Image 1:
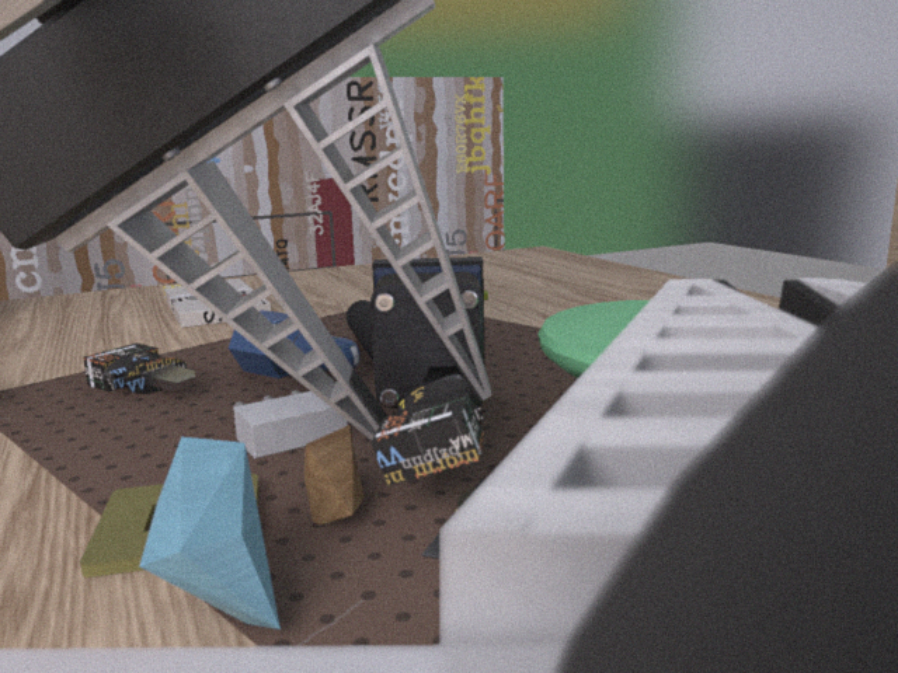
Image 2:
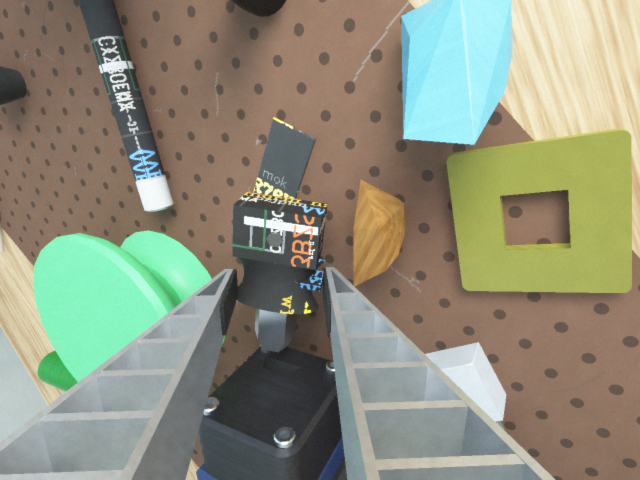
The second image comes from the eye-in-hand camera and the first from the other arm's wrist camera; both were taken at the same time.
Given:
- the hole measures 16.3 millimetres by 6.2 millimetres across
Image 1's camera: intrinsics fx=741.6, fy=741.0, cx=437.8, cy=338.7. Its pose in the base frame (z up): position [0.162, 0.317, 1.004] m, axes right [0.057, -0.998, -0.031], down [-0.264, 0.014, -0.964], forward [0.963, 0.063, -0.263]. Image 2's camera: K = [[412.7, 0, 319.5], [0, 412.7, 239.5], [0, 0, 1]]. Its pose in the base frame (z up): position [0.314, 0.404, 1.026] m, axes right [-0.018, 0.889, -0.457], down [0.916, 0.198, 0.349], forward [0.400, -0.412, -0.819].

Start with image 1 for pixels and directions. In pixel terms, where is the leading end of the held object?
[449, 380]
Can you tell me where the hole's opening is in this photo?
[443, 374]
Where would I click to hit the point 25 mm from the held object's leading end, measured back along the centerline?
[440, 407]
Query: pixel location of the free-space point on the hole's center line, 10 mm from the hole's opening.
[443, 383]
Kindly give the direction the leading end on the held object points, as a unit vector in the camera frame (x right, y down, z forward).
[0.14, -0.29, 0.95]
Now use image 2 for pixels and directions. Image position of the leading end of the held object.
[272, 348]
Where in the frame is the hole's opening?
[278, 366]
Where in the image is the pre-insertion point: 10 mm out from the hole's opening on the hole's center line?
[276, 345]
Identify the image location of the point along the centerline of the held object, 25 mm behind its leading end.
[276, 292]
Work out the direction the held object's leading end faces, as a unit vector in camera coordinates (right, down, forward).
[-0.10, 0.91, 0.41]
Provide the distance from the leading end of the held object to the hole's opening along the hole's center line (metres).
0.0081 m
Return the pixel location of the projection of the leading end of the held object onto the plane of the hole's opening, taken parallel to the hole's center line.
[273, 365]
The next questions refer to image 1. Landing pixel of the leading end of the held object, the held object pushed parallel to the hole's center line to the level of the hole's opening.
[449, 373]
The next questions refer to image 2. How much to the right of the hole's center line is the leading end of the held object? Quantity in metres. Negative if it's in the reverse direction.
-0.0018
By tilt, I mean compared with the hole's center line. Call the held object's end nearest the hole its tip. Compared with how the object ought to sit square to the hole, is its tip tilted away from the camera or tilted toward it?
Away from the camera
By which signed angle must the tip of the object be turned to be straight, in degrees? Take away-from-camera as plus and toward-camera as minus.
-3°
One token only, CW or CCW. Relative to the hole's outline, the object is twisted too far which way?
CCW
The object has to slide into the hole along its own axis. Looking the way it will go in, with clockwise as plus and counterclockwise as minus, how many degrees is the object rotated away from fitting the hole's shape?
-19°
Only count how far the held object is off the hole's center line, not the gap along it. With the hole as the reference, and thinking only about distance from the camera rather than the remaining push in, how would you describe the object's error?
Further from the camera than the target
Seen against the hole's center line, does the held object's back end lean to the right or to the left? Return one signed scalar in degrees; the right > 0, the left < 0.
+7
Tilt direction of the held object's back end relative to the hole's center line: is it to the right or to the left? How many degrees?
right, 7°
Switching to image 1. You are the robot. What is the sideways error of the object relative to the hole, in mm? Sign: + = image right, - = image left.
+2.1 mm
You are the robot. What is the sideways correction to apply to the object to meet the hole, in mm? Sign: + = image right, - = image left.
-2.1 mm
